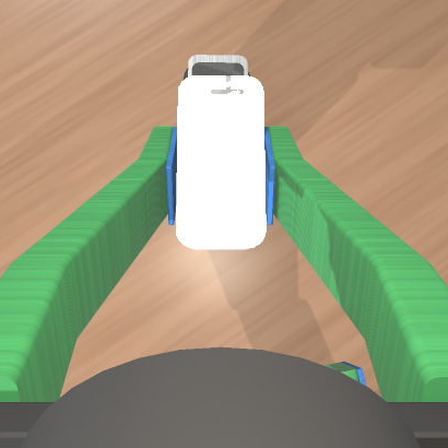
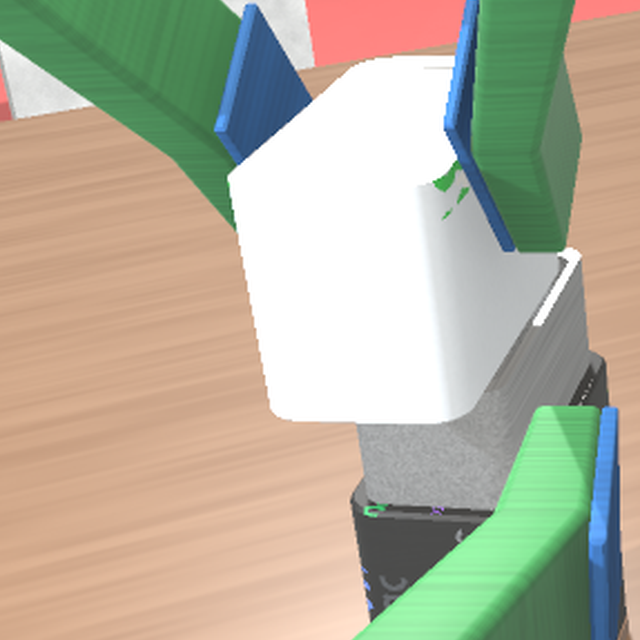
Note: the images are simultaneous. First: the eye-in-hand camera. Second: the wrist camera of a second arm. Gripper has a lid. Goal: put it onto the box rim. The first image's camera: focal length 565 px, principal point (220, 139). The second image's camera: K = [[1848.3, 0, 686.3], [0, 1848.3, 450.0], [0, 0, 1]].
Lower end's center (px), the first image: (220, 174)
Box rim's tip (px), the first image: (217, 117)
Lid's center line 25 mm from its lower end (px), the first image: (220, 161)
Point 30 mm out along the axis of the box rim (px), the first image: (219, 96)
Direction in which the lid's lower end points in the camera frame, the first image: [-0.01, 0.21, 0.98]
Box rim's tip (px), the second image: (471, 313)
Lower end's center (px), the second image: (425, 334)
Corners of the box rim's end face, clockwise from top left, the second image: (447, 244), (585, 248), (500, 394), (341, 387)
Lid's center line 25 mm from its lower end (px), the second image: (399, 152)
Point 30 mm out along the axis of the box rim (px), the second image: (447, 113)
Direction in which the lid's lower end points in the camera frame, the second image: [0.06, 0.88, 0.47]
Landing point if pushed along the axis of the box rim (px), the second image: (431, 383)
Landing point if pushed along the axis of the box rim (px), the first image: (219, 176)
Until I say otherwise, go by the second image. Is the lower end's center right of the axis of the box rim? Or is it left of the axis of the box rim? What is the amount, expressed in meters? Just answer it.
Left, 0.007 m
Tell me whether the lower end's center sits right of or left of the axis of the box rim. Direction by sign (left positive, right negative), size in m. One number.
+0.007
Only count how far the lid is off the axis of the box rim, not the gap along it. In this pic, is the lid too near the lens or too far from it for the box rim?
Too near
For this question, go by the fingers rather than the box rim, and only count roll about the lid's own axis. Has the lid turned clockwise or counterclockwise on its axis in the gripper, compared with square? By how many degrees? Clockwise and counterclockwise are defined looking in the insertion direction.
0°
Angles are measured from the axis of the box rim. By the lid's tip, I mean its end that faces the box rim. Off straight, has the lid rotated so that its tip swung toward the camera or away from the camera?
Toward the camera
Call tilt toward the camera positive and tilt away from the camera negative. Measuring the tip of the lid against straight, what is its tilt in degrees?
+2°
